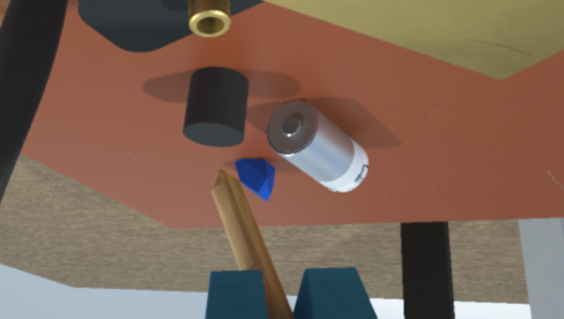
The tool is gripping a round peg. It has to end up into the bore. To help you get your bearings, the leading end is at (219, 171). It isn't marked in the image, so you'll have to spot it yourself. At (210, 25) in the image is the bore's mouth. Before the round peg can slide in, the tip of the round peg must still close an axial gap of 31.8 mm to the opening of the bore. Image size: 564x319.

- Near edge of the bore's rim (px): (209, 16)
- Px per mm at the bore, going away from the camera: 3.0
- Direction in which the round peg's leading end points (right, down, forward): [-0.30, -0.76, 0.58]
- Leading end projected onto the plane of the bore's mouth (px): (209, 32)
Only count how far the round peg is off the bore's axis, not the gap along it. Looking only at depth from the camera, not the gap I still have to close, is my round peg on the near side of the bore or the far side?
It's on the far side.
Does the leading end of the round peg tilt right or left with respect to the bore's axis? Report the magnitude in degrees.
Left, 15.9°
